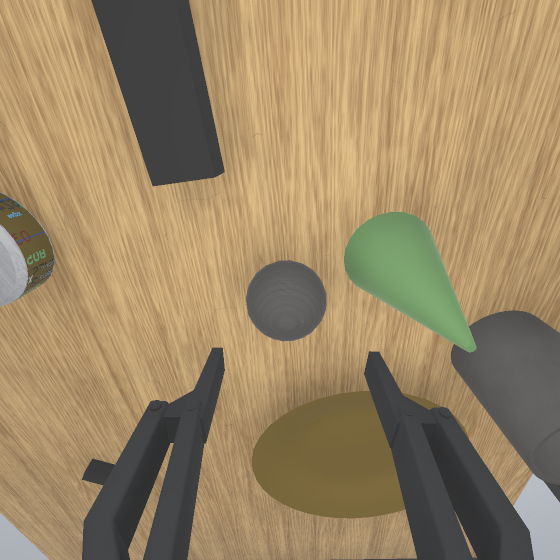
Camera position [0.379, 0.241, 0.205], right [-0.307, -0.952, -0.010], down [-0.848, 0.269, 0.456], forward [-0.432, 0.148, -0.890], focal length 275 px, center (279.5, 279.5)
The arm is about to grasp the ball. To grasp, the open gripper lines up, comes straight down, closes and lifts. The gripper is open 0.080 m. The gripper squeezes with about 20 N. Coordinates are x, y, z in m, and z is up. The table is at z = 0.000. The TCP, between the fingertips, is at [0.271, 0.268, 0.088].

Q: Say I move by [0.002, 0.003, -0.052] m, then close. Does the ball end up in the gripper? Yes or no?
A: Yes
